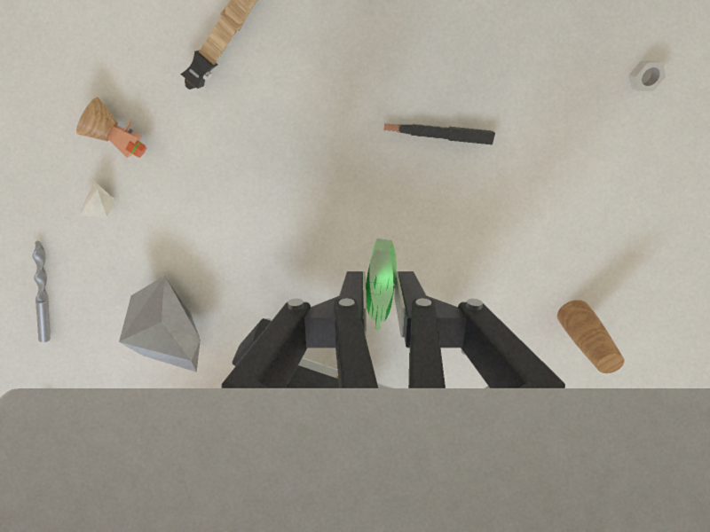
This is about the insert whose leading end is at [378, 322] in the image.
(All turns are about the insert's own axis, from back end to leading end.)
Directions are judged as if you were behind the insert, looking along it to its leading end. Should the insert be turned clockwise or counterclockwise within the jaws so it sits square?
counterclockwise
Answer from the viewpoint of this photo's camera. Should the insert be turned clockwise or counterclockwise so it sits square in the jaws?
counterclockwise
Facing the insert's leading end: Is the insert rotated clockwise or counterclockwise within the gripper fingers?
counterclockwise
